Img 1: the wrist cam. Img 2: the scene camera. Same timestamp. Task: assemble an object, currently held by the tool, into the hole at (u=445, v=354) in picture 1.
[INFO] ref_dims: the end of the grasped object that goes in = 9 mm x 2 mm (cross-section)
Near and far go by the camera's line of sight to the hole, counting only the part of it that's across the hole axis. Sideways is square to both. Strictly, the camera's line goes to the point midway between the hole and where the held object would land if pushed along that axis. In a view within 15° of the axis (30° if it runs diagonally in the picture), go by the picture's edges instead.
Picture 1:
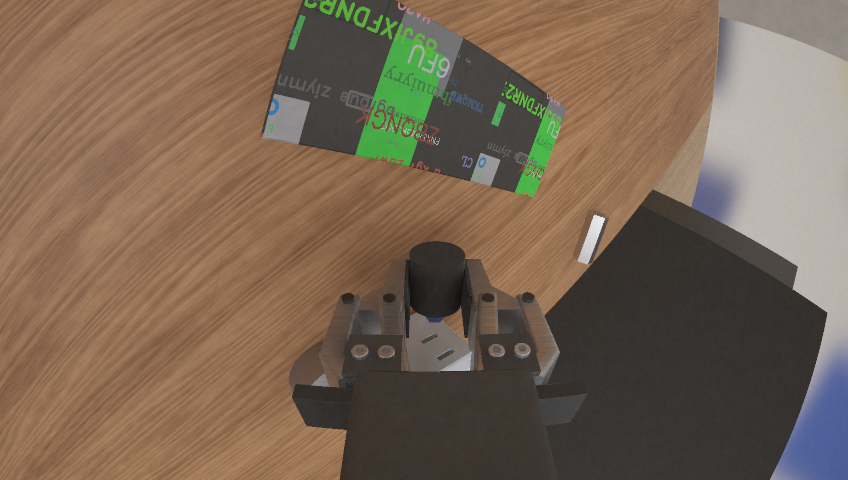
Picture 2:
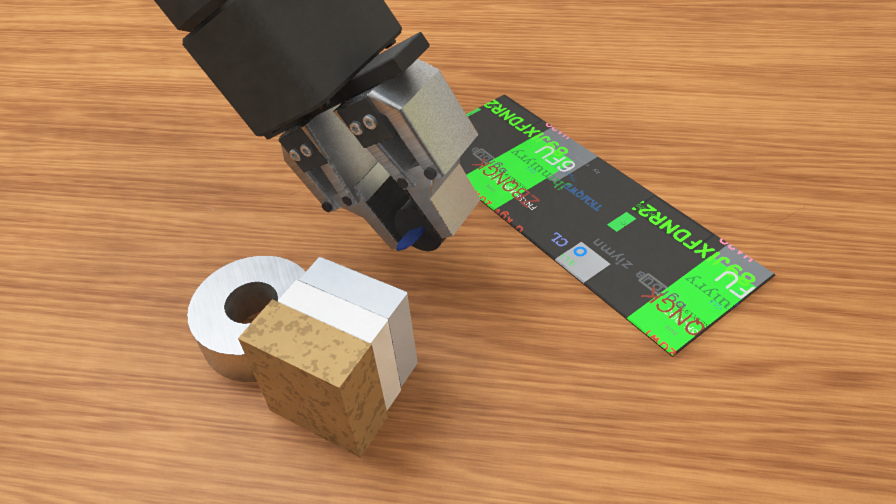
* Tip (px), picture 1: (434, 321)
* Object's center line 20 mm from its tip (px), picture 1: (436, 287)
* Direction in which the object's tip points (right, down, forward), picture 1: [-0.01, 0.87, 0.49]
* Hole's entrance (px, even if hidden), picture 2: (375, 290)
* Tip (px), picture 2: (400, 249)
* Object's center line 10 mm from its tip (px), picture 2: (414, 233)
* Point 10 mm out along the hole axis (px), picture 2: (390, 271)
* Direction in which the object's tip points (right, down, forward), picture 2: [-0.52, 0.62, -0.58]
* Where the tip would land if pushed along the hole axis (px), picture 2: (366, 292)
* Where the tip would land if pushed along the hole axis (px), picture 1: (433, 354)
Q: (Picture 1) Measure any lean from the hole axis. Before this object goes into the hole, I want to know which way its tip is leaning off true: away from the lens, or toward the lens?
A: Toward the lens
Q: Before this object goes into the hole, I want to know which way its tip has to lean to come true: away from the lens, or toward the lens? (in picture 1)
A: Away from the lens
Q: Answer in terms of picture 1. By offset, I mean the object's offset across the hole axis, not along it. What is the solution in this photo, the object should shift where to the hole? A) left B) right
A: B
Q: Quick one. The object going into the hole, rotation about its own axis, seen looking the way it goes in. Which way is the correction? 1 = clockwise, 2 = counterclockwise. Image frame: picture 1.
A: 2
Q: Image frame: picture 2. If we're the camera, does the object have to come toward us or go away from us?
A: toward us
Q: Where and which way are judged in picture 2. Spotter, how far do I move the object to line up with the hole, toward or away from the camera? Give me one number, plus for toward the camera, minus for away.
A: +5.6 mm
